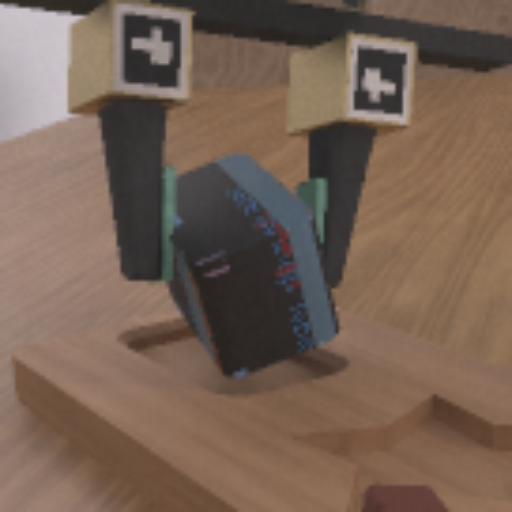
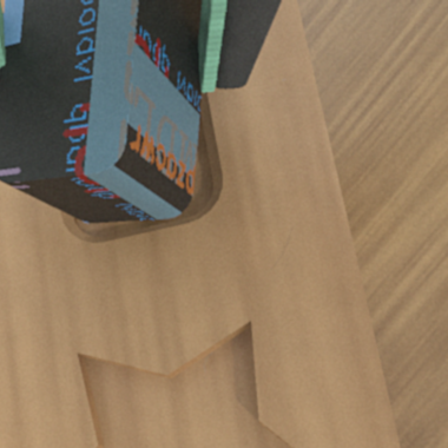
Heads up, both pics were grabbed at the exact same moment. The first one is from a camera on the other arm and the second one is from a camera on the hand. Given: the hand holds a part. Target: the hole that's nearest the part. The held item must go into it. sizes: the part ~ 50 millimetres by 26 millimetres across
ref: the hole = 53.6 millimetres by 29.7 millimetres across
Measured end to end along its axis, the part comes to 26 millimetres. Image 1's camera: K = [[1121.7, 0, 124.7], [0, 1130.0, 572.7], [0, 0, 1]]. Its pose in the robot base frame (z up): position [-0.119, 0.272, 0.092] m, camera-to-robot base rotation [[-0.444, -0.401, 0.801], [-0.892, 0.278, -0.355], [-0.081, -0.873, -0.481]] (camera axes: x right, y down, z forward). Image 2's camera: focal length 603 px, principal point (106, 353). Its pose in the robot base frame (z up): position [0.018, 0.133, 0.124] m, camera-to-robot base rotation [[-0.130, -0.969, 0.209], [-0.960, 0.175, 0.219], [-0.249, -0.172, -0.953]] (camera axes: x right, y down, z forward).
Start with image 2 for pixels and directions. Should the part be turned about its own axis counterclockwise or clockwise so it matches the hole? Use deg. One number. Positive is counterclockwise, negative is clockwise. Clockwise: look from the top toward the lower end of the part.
15

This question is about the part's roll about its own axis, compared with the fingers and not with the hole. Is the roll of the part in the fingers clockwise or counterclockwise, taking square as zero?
Clockwise

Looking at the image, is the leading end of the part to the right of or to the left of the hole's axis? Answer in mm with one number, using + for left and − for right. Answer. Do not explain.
-3.3

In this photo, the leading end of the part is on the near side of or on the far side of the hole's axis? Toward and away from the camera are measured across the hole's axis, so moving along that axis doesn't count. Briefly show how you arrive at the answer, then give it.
Image 2: lower end at (139, 93), hole at (125, 105)
Image 1: lower end at (250, 312), hole at (226, 349)
Let g be the gap along the axis, d the offset away from image 2's camera, and s the offset to the right in image 2
s ≈ 3.3 mm
In image 2 it looks 0.9 mm out along the axis: 0.57 g + 0.82 d - 0.02 s = 0.9
In image 1 it looks 7.6 mm out along the axis: 0.95 g + 0.24 d + 0.2 s = 7.6
Solving: g = 8.5 mm, d = -4.7 mm
Answer: Near side
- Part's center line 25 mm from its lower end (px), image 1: (220, 206)
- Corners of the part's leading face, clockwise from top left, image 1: (168, 294), (269, 252), (347, 334), (228, 383)
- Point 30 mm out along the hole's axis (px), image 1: (221, 212)
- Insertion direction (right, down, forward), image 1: [0.08, 0.87, 0.48]
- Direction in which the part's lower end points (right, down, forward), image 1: [0.31, 0.74, 0.60]
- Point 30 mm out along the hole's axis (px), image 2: (85, 0)
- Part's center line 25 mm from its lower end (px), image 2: (66, 23)
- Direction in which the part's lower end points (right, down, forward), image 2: [0.51, 0.07, 0.86]
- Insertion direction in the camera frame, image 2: [0.25, 0.17, 0.95]
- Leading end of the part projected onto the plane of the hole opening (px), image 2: (147, 117)
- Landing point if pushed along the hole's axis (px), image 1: (251, 350)

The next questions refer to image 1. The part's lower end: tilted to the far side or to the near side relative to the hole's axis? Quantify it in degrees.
Far side, 11 degrees
